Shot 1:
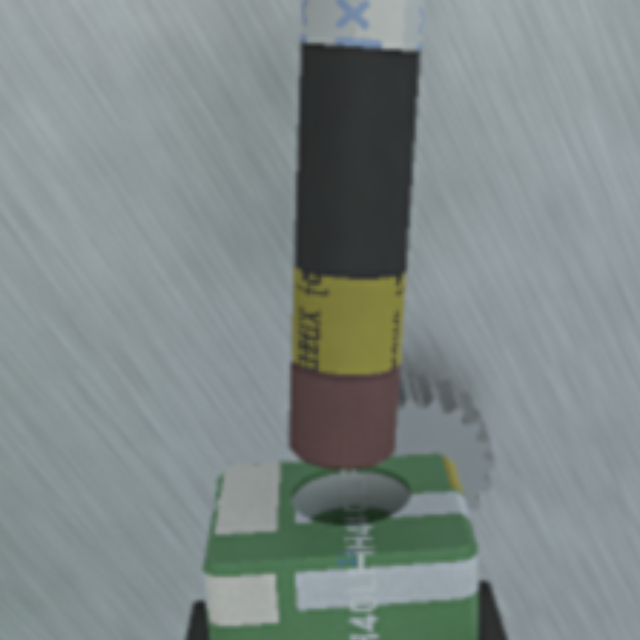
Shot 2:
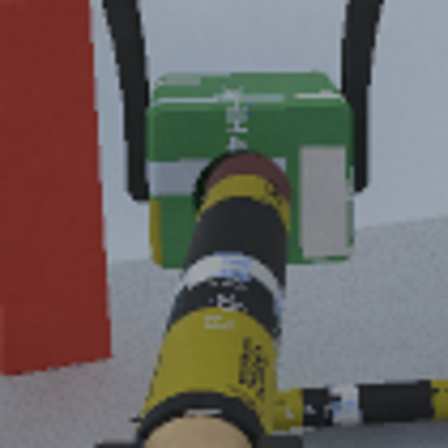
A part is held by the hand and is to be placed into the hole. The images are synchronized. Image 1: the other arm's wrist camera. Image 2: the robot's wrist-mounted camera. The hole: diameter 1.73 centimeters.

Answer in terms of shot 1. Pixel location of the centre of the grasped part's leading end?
(341, 452)
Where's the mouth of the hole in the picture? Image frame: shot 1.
(351, 494)
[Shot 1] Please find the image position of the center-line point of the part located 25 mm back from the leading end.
(350, 275)
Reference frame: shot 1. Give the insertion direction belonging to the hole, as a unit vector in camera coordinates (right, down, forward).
[0.01, 0.92, 0.39]
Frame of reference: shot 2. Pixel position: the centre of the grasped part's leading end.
(249, 194)
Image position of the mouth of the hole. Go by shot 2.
(241, 198)
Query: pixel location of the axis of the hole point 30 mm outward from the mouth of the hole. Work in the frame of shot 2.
(247, 236)
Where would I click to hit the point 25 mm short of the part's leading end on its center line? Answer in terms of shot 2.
(240, 239)
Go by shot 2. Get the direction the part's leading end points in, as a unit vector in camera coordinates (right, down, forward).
[0.00, -0.21, 0.98]
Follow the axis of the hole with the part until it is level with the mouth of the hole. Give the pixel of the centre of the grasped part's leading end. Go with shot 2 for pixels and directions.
(247, 185)
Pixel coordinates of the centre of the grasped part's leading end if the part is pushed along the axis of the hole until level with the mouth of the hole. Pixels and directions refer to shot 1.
(344, 502)
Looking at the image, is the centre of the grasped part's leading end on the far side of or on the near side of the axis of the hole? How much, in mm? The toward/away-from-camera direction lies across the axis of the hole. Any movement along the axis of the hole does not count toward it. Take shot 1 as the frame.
Near side, 2 mm
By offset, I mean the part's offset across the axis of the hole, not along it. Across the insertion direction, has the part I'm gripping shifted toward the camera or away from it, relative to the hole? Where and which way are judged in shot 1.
It has shifted toward the camera.
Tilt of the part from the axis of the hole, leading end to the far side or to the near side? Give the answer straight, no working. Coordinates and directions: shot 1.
Near side
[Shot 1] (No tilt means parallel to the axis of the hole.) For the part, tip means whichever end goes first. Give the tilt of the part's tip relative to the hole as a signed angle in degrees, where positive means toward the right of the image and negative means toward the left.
-5°
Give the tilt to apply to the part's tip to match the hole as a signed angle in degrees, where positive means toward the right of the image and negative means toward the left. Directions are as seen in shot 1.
+5°
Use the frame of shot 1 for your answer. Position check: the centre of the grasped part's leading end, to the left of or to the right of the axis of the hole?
Left
